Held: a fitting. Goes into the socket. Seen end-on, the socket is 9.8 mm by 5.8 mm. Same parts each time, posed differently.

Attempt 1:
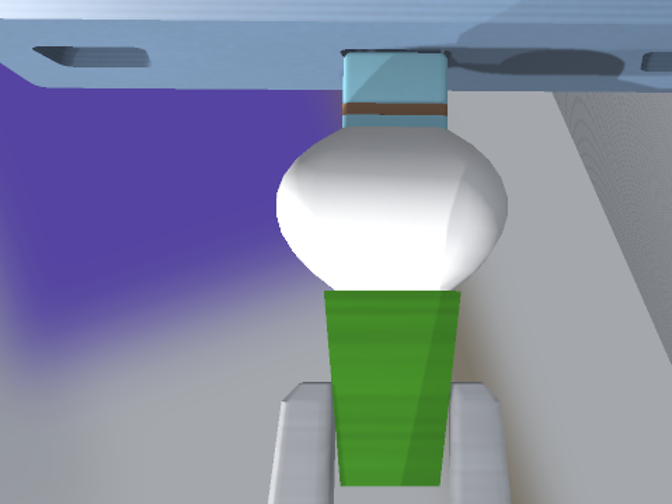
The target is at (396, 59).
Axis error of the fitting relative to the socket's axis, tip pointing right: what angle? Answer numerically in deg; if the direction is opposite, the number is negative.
0.0
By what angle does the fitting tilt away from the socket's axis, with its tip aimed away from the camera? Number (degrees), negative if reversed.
0.0
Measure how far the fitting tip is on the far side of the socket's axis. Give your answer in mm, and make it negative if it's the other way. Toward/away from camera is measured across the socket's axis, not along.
0.0
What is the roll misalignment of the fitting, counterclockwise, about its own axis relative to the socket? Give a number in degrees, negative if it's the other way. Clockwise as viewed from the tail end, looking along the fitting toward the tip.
0.0
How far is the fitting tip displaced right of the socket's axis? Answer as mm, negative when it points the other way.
0.0
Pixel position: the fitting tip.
(396, 61)
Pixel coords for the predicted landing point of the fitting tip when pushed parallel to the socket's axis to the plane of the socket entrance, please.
(396, 59)

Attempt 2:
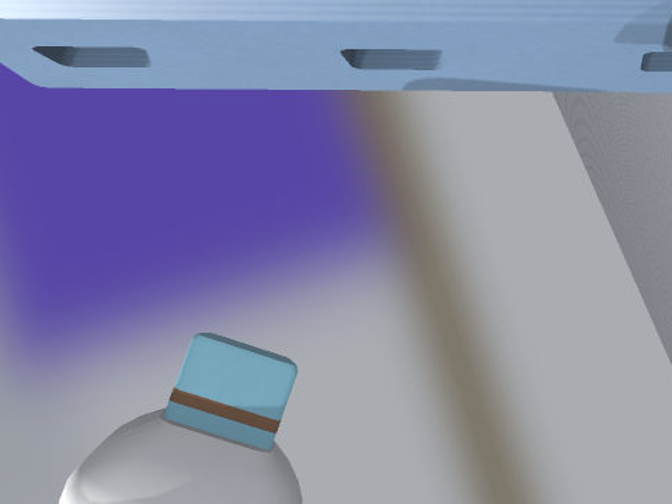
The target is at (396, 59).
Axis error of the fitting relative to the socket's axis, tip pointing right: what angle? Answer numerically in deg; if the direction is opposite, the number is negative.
17.8
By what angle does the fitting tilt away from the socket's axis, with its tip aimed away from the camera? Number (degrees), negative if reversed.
-4.6
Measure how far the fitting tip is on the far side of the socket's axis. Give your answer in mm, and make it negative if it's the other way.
2.4
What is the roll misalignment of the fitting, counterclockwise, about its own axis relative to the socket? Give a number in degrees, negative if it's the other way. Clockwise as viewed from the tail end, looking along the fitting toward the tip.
-9.6
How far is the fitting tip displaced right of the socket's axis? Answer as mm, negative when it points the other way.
-12.1
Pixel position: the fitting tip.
(248, 347)
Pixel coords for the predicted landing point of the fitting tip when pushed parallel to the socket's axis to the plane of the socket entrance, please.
(261, 62)

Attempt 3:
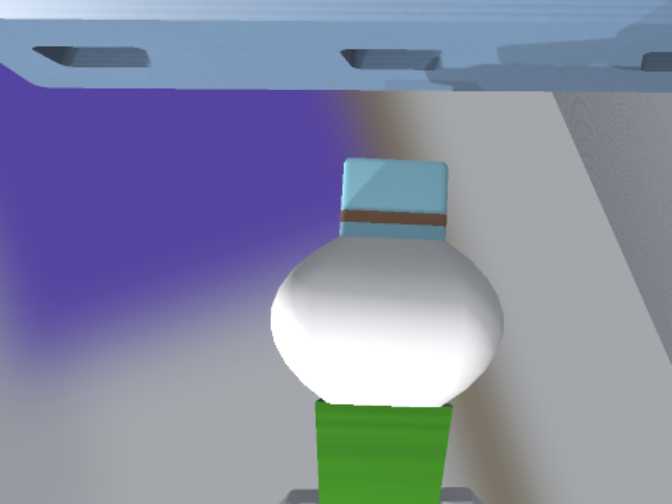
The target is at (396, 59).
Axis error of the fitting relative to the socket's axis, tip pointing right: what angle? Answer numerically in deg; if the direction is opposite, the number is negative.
2.1
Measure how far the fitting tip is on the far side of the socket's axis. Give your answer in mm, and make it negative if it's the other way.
1.4
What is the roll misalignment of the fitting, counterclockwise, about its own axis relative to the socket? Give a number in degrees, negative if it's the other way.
-1.8
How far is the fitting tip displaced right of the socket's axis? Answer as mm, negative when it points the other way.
0.1
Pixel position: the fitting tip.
(396, 165)
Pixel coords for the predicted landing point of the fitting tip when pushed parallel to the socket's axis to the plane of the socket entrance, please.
(398, 64)

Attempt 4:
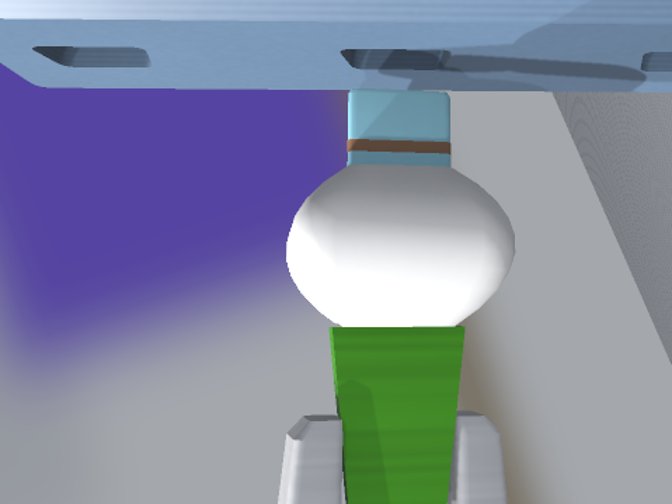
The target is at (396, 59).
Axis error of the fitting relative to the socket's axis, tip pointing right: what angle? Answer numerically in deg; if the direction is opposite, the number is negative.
-0.6
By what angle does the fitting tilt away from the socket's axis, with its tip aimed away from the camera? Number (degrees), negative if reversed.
-1.5
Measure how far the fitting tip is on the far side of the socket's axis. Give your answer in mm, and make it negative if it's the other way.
1.5
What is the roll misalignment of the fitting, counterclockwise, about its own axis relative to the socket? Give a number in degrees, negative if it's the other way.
-10.1
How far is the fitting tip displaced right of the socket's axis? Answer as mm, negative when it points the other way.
0.1
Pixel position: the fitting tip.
(396, 96)
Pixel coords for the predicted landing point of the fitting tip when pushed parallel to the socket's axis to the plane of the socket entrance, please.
(397, 65)

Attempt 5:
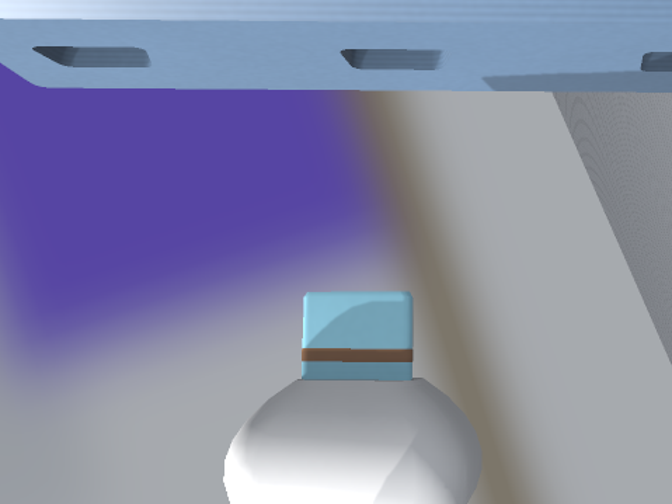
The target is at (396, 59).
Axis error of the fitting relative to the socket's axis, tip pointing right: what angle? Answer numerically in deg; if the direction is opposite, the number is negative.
0.0
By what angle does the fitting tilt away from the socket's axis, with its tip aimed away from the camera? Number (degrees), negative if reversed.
0.0
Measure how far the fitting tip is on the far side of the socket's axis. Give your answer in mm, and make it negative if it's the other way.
-0.7
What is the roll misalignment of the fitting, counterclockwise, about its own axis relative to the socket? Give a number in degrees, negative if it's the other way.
9.8
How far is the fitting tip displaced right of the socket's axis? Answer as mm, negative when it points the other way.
-2.5
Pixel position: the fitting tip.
(363, 293)
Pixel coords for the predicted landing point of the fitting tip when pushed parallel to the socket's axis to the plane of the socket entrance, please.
(368, 56)

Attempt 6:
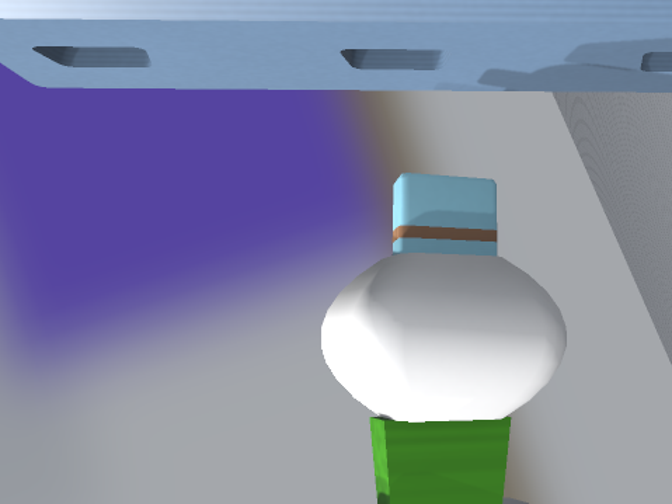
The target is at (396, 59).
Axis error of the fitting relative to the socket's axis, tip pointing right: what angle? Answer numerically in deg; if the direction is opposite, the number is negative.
0.0
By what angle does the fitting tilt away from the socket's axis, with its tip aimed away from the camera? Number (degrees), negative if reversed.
0.0
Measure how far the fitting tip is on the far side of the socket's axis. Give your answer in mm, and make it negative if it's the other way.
2.2
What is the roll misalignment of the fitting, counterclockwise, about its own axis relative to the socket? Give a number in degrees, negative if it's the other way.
-20.0
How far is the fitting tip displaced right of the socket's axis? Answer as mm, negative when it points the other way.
4.1
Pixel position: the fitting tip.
(441, 180)
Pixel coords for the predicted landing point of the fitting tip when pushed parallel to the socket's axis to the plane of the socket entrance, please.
(441, 68)

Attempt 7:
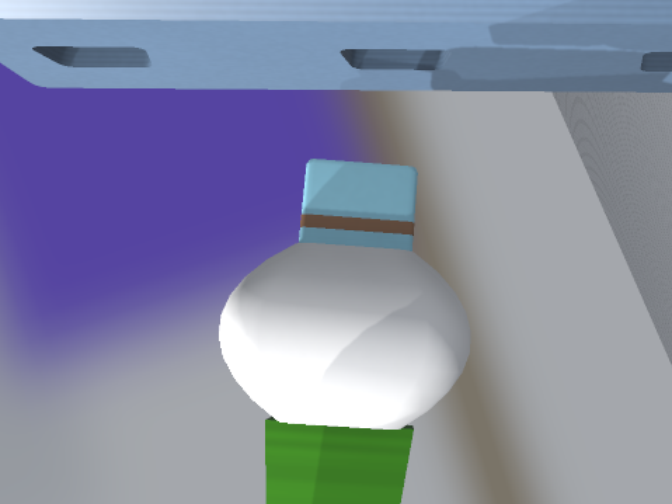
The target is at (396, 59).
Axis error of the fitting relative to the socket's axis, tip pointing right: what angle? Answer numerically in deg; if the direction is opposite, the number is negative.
3.7
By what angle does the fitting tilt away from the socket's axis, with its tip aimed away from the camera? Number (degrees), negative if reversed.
0.7
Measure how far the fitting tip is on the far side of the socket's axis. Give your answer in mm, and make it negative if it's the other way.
-3.1
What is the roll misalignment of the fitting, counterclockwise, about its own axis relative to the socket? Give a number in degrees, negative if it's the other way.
-2.1
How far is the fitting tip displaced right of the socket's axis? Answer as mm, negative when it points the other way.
-2.7
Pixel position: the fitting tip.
(363, 168)
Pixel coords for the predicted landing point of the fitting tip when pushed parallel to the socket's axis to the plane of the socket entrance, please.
(366, 47)

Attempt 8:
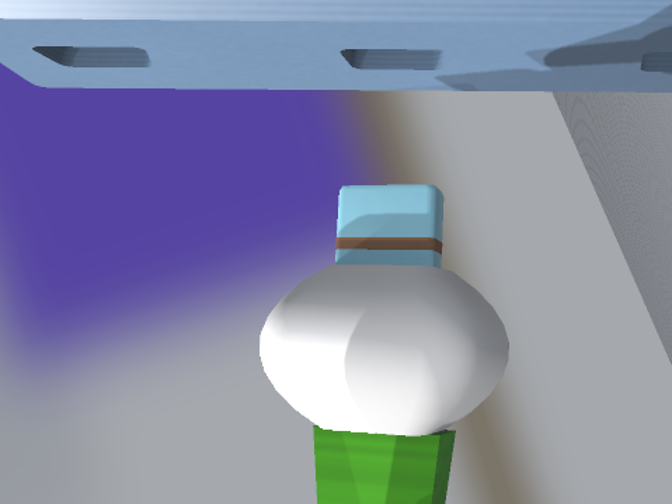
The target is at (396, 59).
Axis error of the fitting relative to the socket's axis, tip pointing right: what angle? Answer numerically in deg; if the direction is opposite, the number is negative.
1.9
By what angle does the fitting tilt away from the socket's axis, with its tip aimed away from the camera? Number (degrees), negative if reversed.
-1.1
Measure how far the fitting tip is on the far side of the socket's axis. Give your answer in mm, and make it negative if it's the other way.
1.7
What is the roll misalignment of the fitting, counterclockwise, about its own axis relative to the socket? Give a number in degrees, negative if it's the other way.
19.6
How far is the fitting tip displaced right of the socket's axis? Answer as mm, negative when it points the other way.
0.1
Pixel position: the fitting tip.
(395, 189)
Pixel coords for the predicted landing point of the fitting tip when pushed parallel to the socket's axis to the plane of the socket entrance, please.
(397, 65)
